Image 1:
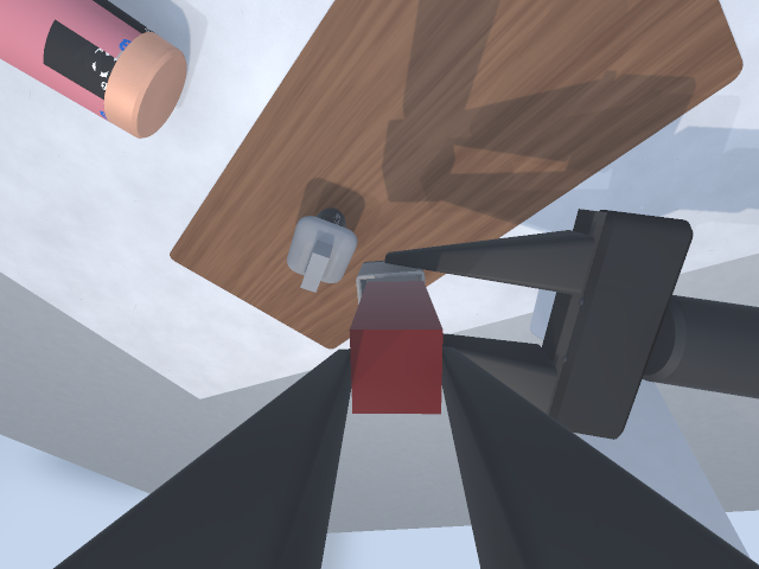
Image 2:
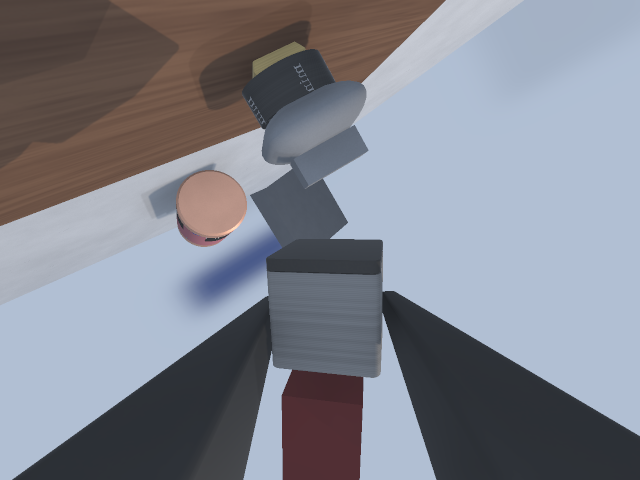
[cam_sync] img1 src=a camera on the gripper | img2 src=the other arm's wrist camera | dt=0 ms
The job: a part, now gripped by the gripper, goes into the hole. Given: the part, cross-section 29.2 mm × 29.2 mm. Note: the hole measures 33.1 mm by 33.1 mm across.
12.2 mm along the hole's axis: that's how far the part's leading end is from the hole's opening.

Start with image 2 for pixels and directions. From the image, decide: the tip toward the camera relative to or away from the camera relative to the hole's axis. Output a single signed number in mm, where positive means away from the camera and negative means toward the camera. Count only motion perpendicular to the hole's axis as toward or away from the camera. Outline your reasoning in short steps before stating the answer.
Image 2: tip at (326, 375), hole at (333, 345)
Image 1: tip at (395, 308), hole at (392, 306)
Let g be the gap along the axis, d the offset away from image 2's camera, and s the offset to the right in image 2
s ≈ -2.9 mm
In image 2 it looks 11.3 mm out along the axis: 0.87 g - 0.49 d - 0.01 s = 11.3
In image 1 it looks 1.7 mm across the axis (right is positive): -0.99 d - 0.13 s = 1.7
Solving: g = 12.2 mm, d = -1.3 mm
Answer: -1.3

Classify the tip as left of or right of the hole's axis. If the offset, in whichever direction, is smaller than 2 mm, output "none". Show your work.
Tip at (326, 375), hole at (333, 345)
Gap along the axis ≈ 12.2 mm
Pushed straight in, it lands at (325, 346)
Its miss has a component of 7.3 px left
Scale that way ≈ 2.53 px/mm
Offset = 7.3 / 2.53 = 2.9 mm
Answer: Left

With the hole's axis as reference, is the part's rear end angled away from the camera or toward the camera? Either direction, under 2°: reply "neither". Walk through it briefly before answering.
Tip at (326, 375)
30 mm back along its center line: (325, 439)
If it were straight, that would be at (329, 440)
The difference has a component of 0.6 px away from the camera
At about 1.96 px/mm, that's 0.6 / 1.96 = 0.3 mm
Its rear end leans asin(0.3 / 30) = 1° that way, so its tip points toward the camera
Answer: neither

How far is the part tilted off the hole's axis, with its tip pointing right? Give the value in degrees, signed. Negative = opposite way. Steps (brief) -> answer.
Tip at (326, 375)
30 mm back along its center line: (325, 439)
If it were straight, that would be at (329, 440)
The difference has a component of 3.3 px left
At about 2.39 px/mm, that's 3.3 / 2.39 = 1.4 mm
Its rear end leans asin(1.4 / 30) = 3° that way, so its tip points right
Answer: +3
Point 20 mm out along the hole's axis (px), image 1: (392, 318)
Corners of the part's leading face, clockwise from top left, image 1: (367, 281), (423, 281), (423, 334), (368, 334)
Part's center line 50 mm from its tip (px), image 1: (395, 343)
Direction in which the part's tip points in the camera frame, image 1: [0.04, -0.21, 0.98]
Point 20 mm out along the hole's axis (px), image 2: (334, 390)
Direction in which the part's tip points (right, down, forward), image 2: [0.01, -0.98, -0.19]
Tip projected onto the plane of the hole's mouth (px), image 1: (395, 301)
